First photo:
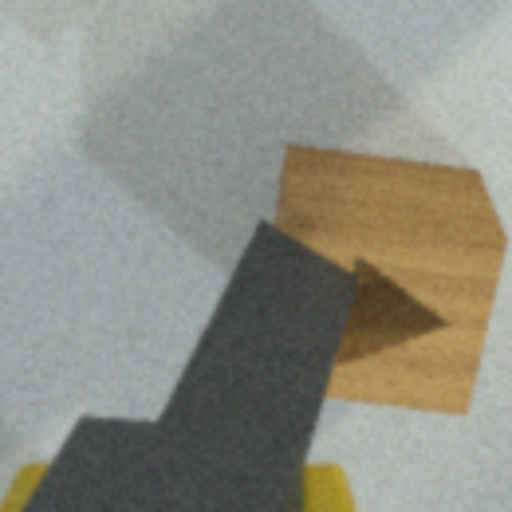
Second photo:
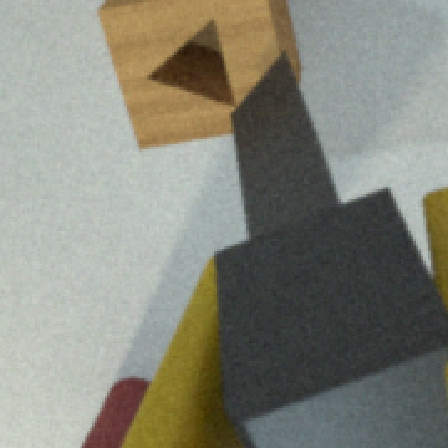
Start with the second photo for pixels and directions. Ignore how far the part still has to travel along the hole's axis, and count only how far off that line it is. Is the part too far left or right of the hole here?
right
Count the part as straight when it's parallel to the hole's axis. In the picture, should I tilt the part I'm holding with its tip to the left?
No
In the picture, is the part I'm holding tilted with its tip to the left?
Yes
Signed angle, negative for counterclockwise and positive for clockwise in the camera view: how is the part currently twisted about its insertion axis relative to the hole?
-8.4°
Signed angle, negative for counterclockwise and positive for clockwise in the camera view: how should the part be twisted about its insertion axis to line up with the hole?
8.4°
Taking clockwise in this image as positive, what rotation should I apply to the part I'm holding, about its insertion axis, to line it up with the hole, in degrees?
+8.4°
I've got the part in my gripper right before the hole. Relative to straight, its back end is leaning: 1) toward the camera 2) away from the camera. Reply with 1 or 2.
1
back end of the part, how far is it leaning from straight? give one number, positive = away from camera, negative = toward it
-4.2°
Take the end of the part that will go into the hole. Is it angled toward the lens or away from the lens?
Away from the lens
